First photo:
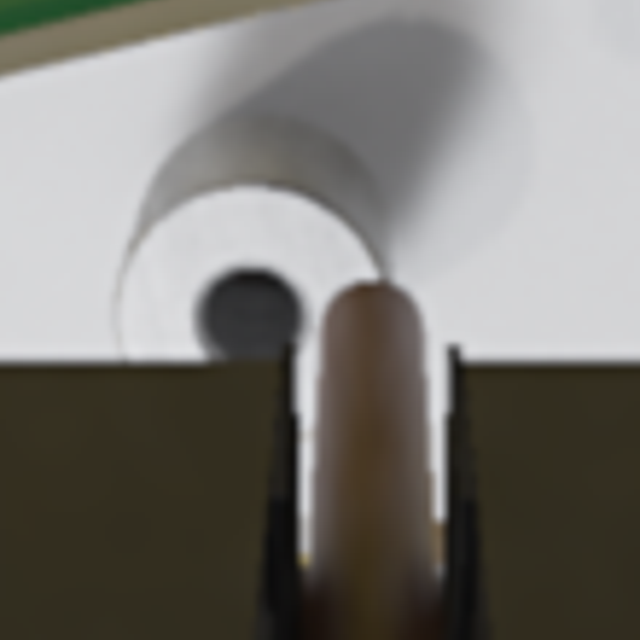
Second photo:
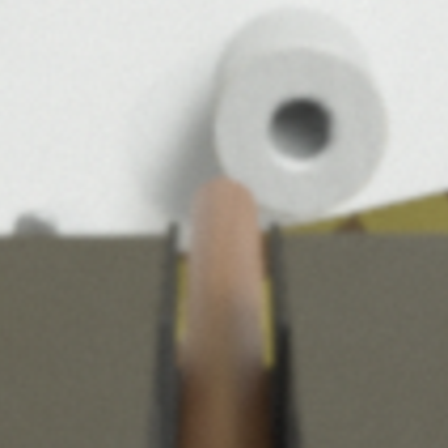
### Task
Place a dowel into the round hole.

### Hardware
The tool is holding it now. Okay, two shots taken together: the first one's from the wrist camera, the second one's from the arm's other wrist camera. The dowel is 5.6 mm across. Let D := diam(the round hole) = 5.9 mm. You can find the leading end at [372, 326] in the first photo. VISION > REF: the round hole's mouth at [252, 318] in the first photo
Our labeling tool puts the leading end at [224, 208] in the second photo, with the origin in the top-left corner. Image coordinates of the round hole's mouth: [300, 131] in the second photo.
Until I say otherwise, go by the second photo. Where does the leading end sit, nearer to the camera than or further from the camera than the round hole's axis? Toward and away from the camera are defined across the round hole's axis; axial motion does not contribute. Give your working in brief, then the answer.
The second photo: leading end at [224, 208], round hole at [300, 131]
The first photo: leading end at [372, 326], round hole at [252, 318]
Let g be the gap along the axis, d the offset away from the second photo's camera, and s the offset to the right in the second photo
s ≈ -7.0 mm
In the second photo it looks 5.1 mm out along the axis: 0.26 g + 0.96 d + 0.09 s = 5.1
In the first photo it looks -0.5 mm out along the axis: 0.3 g - 0.93 d + 0.22 s = -0.5
Solving: g = 11.9 mm, d = 2.7 mm
Answer: further
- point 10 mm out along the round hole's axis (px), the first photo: [244, 375]
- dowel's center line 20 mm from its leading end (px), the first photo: [372, 460]
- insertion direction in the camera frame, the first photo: [0.00, -0.37, 0.93]
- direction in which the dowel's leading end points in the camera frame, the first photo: [0.00, -0.37, 0.93]
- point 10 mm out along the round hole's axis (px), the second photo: [305, 163]
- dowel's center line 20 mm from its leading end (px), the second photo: [224, 292]
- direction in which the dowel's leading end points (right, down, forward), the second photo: [0.00, -0.37, 0.93]
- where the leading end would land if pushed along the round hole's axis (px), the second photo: [224, 168]
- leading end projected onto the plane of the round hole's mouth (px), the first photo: [372, 262]
